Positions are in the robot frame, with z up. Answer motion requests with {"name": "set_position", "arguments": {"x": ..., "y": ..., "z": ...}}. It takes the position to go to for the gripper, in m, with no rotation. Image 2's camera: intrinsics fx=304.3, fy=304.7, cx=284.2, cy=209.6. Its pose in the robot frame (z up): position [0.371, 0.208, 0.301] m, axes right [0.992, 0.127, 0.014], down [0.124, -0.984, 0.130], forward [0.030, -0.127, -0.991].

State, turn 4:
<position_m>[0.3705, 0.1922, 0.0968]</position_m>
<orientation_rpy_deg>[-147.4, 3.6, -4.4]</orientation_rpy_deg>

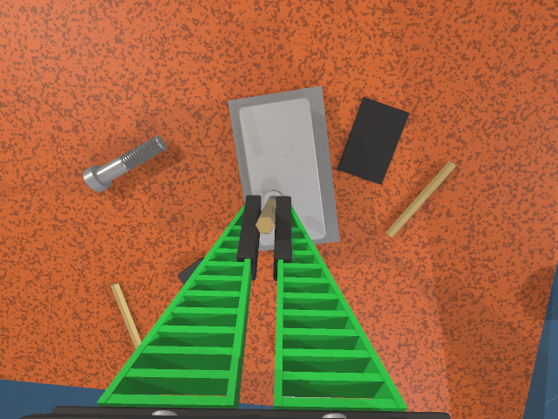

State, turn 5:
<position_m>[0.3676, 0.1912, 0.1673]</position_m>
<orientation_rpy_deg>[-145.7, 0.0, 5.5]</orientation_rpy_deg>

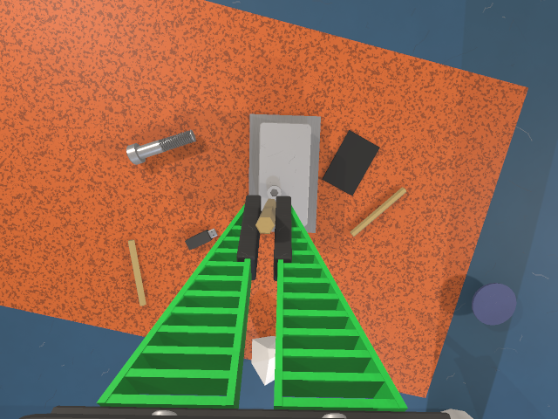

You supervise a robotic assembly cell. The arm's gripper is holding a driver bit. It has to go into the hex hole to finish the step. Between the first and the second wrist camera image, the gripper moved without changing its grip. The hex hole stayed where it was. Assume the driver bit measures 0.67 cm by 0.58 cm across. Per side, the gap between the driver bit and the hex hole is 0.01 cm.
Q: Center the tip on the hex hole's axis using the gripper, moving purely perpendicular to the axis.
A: {"name": "set_position", "arguments": {"x": 0.3677, "y": 0.1912, "z": 0.1673}}

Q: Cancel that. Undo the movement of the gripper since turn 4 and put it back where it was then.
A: {"name": "set_position", "arguments": {"x": 0.3705, "y": 0.1922, "z": 0.0968}}
